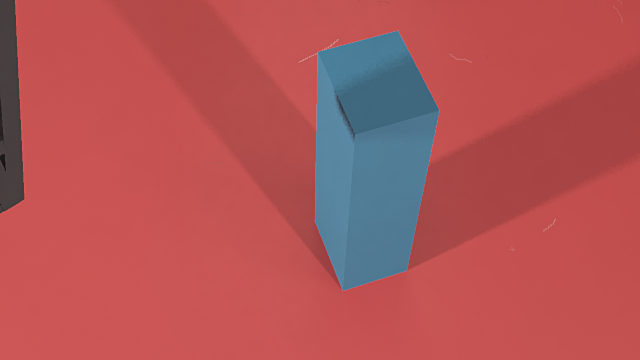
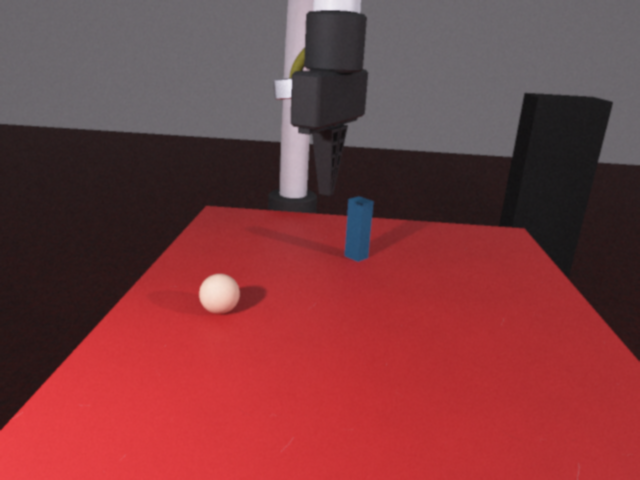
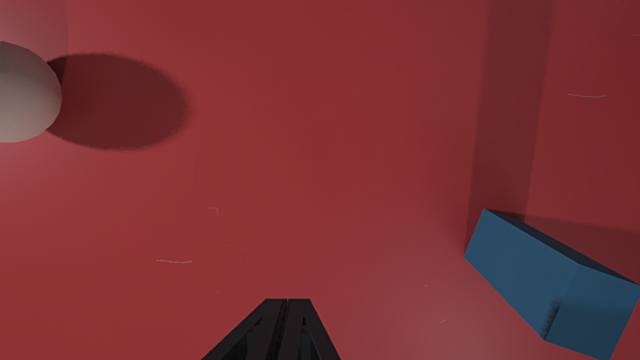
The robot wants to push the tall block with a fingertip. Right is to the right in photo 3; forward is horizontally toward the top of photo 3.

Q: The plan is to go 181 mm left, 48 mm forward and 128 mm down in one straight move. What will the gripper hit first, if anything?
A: The ball
